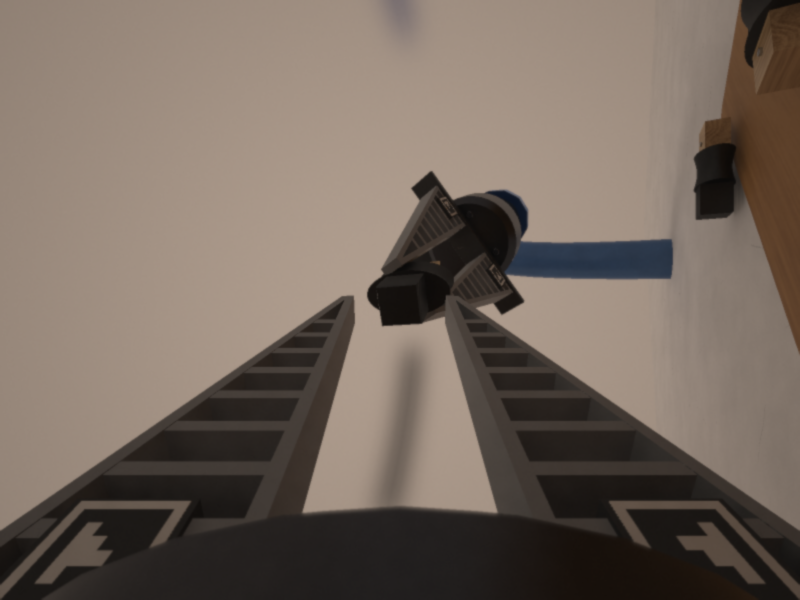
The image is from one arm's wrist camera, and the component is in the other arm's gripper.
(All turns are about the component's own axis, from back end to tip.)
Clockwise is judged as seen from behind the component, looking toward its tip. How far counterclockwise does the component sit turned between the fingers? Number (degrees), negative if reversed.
30
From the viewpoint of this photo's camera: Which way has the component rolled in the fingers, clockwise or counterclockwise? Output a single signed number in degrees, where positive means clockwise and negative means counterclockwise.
30
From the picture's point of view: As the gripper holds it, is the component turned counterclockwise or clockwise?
clockwise
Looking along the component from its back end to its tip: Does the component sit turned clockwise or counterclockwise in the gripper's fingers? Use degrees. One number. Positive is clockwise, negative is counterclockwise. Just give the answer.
-30
